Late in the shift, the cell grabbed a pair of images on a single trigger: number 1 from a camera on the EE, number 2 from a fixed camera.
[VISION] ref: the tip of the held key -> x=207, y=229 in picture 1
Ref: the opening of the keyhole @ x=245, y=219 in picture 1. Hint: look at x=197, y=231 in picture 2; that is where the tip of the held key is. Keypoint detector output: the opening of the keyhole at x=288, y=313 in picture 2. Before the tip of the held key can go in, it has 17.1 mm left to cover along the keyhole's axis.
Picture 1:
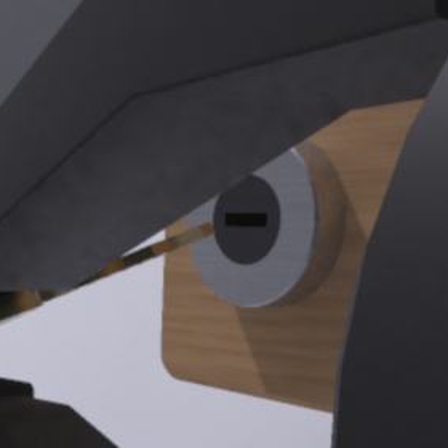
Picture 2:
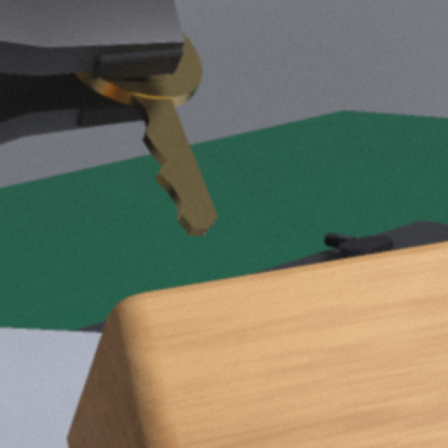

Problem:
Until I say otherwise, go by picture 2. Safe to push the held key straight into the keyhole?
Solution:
No. Swing the held key's back end 5° right and 18° closer to the camera, pivoting on its tip. Roll it 18° clockwise, as seen from its back end. Shift the held key 11.0 mm right and 1.6 mm farther from the camera. Then slide it straight in.
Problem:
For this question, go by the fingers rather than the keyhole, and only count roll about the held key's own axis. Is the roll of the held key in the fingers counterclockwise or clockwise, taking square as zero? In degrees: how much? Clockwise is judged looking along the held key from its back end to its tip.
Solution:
15° counterclockwise
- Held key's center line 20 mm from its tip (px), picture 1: x=96, y=274
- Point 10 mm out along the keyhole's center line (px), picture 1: x=194, y=218
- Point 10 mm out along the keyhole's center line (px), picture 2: x=273, y=257
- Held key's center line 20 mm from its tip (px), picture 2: x=166, y=148
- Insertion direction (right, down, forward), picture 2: [0.25, 0.89, -0.39]
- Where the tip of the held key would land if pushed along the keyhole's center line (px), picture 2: x=222, y=328
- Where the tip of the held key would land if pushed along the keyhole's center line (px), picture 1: x=299, y=230
